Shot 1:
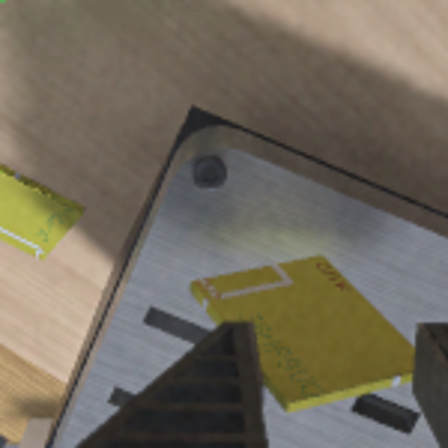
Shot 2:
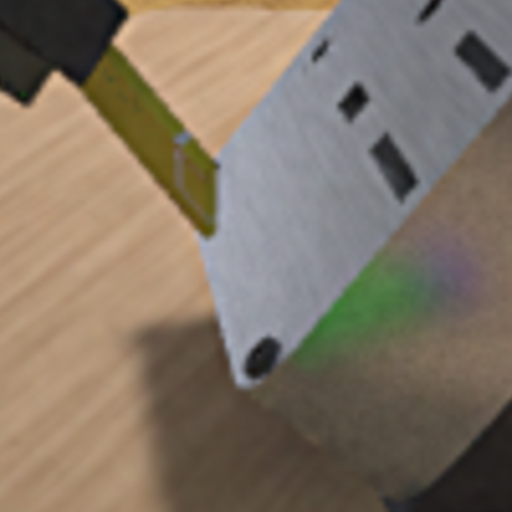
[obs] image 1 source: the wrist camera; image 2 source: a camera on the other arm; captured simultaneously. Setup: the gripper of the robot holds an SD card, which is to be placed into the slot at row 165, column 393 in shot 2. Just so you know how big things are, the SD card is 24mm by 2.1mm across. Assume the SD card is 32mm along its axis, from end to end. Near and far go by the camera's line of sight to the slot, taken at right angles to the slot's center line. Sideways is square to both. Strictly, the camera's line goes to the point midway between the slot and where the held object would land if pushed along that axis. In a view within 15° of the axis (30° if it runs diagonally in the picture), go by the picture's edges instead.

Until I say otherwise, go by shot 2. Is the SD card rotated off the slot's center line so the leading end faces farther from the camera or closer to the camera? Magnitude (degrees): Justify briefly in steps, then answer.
If it were straight, the SD card would be seen about 76° from end-on
It's seen about 106° from end-on
Its rear end leans 106 - 76 = 30° farther from the camera, so its leading end points closer to the camera
So: 30° closer

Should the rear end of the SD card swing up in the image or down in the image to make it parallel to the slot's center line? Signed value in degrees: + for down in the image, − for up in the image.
10

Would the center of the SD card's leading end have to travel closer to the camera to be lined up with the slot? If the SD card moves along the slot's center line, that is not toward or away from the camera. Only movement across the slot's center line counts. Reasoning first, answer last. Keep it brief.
Shot 2: leading end at (212, 205), slot at (393, 165)
Shot 1: leading end at (256, 272), slot at (211, 341)
Let g be the gap along the axis, d the offset away from shot 2's camera, and s the offset downward in shot 2
s ≈ 18.4 mm
In shot 2 it looks 15.3 mm out along the axis: 0.96 g + 0.3 d - 0.01 s = 15.3
In shot 1 it looks 7.7 mm across the axis (right is positive): 0.95 d + 0.31 s = 7.7
Solving: g = 15.5 mm, d = 2.1 mm
So: yes

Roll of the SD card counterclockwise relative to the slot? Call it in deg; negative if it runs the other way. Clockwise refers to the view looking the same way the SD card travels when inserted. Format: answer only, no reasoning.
23

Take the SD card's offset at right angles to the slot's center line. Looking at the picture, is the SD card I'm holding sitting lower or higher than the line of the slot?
lower

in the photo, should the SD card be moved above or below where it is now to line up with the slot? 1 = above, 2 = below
1

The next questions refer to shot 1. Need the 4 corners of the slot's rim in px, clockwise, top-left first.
(149, 305), (280, 358), (271, 376), (142, 323)

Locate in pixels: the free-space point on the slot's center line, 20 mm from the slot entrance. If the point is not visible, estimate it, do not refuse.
(212, 380)

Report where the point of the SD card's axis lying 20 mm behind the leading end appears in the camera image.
(319, 341)

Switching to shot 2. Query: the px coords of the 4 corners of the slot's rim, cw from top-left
(386, 130), (419, 181), (400, 204), (368, 151)

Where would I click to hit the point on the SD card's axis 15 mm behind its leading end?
(140, 120)

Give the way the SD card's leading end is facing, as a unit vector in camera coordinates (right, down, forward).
[0.63, 0.77, -0.10]

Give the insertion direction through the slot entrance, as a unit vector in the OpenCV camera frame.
[0.78, 0.51, 0.36]

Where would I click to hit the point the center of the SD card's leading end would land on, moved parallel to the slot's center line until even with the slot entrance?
(301, 275)

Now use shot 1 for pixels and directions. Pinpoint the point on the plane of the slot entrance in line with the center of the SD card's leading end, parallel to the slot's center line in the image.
(252, 248)
